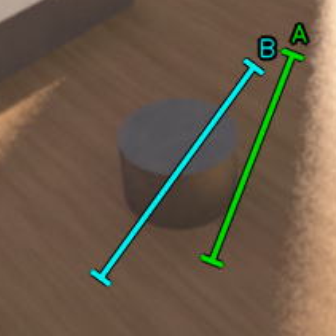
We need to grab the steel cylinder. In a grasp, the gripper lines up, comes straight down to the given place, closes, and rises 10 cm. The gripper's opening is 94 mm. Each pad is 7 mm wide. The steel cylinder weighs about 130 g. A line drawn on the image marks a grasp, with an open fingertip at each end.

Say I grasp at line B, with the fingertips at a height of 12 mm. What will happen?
It's held firmly, and lifts cleanly.
